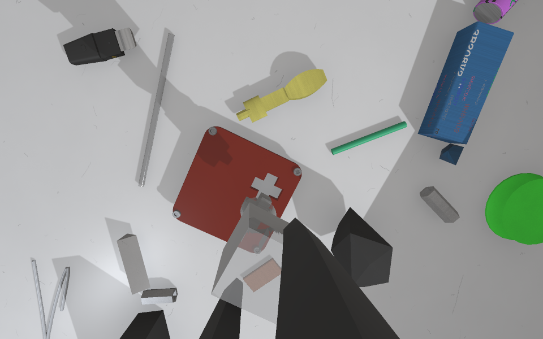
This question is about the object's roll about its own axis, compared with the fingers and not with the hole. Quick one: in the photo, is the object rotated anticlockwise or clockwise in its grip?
It's rotated anticlockwise in its grip.
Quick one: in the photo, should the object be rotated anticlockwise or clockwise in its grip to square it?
It should be rotated clockwise in its grip.
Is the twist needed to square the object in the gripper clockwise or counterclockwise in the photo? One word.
clockwise
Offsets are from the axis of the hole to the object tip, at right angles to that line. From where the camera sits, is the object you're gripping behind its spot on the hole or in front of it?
Behind
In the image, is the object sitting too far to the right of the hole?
No
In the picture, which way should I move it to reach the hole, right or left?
right
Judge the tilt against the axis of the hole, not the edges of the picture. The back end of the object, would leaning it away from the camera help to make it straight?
Yes
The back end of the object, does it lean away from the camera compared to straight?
No
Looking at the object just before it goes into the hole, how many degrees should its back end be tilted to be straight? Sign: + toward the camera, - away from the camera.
-4.5°
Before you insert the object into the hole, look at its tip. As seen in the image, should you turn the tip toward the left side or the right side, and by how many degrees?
The right side, 4.4 degrees
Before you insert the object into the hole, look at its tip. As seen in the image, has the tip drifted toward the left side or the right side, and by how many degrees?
The left side, 4.4 degrees
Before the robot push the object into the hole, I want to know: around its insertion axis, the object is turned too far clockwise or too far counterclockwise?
Too far clockwise
